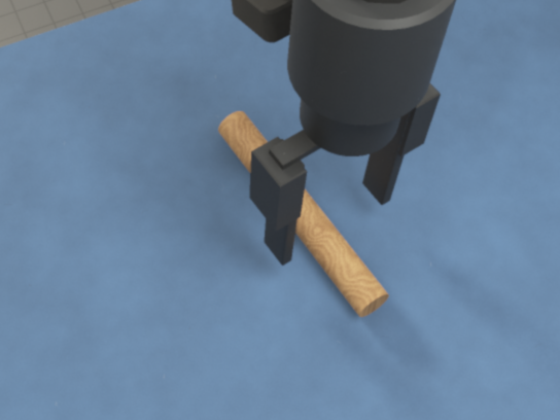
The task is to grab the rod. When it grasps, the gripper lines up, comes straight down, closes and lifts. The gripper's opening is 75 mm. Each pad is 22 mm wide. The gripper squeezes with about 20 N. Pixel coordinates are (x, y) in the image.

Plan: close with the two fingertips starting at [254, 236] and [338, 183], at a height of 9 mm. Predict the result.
It's held firmly, and lifts cleanly.
